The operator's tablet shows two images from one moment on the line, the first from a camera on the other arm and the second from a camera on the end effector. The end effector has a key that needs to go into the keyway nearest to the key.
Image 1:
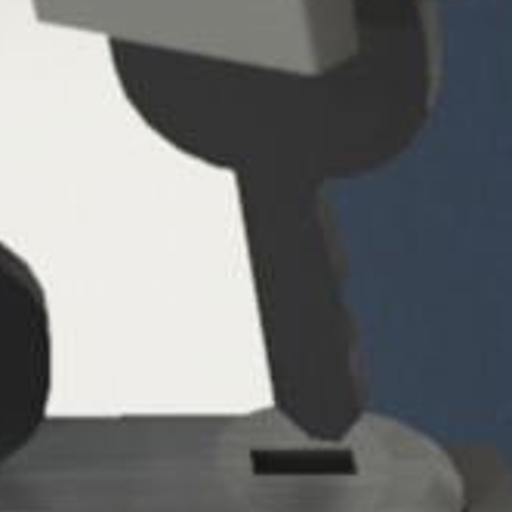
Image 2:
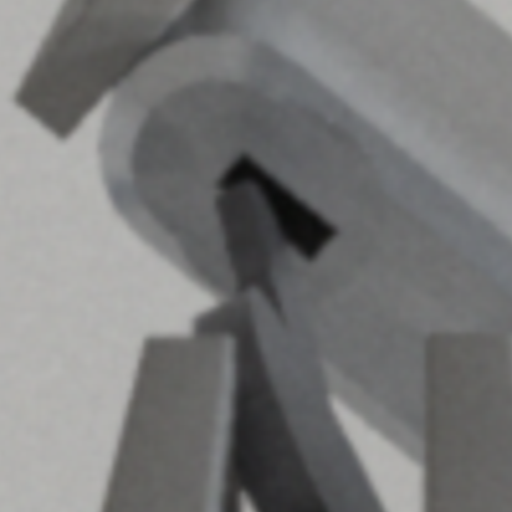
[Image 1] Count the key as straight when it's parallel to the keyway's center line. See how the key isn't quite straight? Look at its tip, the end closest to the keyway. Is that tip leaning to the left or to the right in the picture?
Right
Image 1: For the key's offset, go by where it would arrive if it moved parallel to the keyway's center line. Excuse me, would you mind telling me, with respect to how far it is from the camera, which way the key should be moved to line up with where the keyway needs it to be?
Nearer the camera
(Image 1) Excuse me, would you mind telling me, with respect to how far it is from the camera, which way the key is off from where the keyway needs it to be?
Too far from the camera
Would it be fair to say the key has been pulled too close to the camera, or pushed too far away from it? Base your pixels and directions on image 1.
pushed
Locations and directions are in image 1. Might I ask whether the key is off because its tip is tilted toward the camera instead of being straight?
No
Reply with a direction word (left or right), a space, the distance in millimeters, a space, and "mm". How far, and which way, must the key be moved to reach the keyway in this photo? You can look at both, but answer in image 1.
left 1.6 mm
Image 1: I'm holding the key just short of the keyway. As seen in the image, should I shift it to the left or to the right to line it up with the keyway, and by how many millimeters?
To the left, 1.6 mm
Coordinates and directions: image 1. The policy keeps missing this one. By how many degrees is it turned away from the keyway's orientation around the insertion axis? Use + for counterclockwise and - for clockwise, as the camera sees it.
-23°
